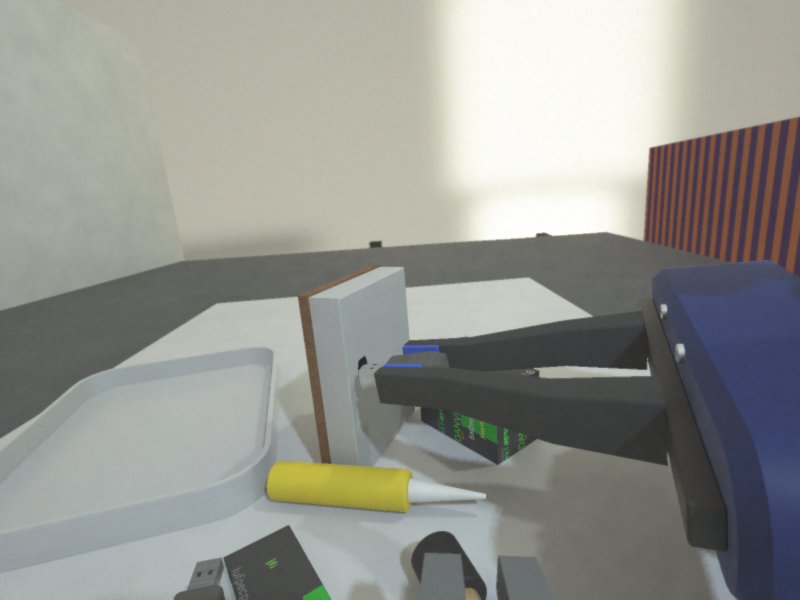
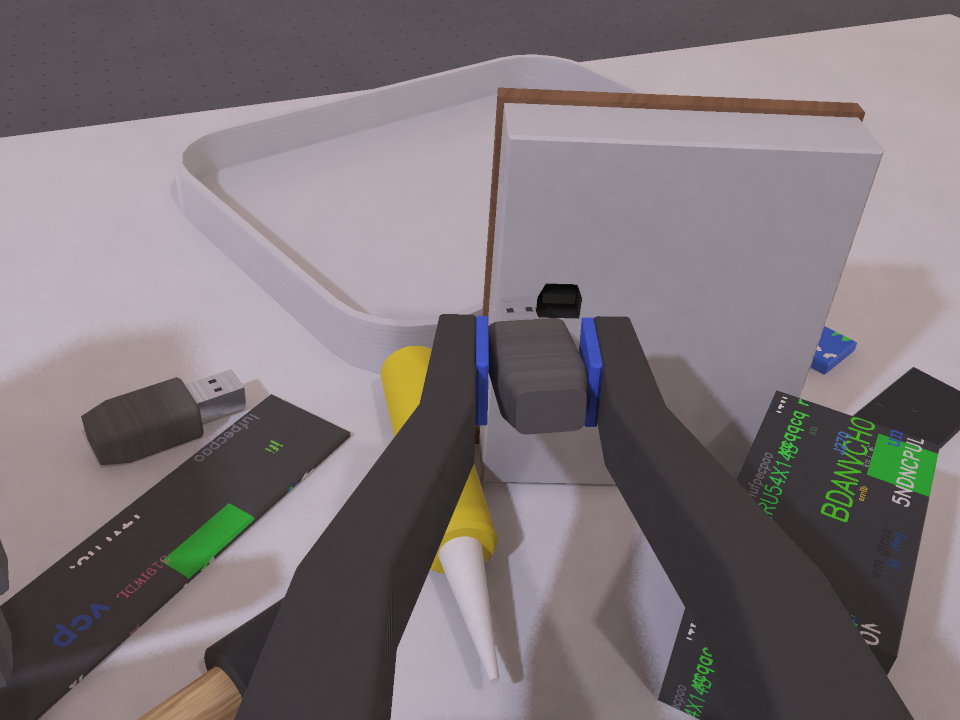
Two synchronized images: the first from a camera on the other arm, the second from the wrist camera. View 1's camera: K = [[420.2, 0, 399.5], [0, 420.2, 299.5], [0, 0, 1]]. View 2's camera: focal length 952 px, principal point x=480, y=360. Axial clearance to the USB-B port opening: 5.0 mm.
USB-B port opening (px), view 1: x=362, y=366
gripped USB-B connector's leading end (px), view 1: x=362, y=375
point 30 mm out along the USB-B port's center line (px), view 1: x=427, y=372
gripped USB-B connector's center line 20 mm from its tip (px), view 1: x=408, y=371
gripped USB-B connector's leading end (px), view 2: x=514, y=314
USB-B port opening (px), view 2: x=559, y=301
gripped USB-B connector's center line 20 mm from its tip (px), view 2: x=533, y=365
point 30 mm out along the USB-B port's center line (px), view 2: x=575, y=401
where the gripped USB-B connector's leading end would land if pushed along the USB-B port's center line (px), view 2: x=512, y=299
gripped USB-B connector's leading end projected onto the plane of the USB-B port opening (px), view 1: x=352, y=374
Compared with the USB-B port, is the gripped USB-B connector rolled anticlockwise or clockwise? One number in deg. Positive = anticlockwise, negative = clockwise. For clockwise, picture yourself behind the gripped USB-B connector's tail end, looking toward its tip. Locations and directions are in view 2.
2
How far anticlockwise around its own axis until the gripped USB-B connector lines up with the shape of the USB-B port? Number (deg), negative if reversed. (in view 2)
-2
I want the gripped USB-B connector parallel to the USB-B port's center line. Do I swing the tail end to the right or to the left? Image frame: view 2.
left
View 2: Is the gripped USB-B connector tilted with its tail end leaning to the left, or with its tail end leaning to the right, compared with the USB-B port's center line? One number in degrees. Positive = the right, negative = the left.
7
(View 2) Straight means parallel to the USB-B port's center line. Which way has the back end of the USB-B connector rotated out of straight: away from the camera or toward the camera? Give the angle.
Toward the camera, 8°
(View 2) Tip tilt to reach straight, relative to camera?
8° toward the camera.
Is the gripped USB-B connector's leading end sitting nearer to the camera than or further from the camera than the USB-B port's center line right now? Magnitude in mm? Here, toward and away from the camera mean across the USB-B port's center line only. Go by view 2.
1.9 mm nearer
